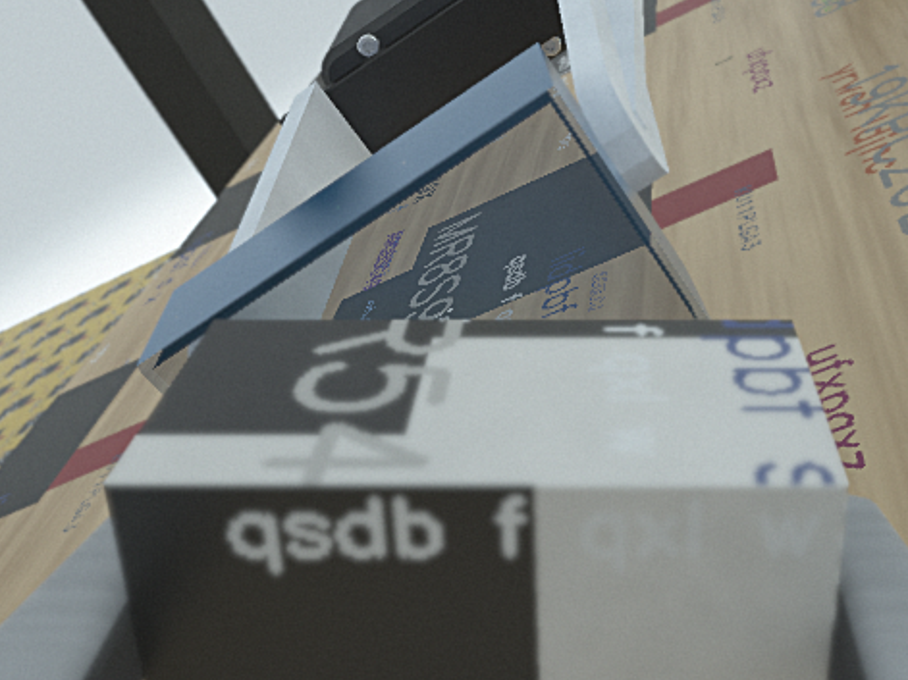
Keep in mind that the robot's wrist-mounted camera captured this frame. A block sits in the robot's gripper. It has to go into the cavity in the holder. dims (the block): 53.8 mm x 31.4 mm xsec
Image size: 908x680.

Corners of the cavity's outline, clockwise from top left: [153, 369], [550, 103], [703, 331], [334, 561]

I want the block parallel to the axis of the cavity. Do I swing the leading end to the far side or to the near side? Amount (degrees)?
0.3 degrees to the far side
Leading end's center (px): [508, 464]

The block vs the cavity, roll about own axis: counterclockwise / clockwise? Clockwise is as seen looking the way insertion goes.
Clockwise

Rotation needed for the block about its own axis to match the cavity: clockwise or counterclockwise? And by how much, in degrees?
32.5 degrees counterclockwise
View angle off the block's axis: 31.0 degrees
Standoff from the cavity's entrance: 32.5 mm
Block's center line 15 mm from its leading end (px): [497, 551]
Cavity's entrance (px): [434, 350]
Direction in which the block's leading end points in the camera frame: [0.00, -0.45, 0.89]

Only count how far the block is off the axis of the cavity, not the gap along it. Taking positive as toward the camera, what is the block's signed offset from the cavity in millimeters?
+2.4 mm

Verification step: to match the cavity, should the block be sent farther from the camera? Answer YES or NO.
YES

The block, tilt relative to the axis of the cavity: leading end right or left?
Right
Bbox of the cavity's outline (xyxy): [153, 103, 703, 561]
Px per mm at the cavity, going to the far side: 7.4
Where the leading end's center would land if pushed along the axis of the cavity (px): [494, 329]
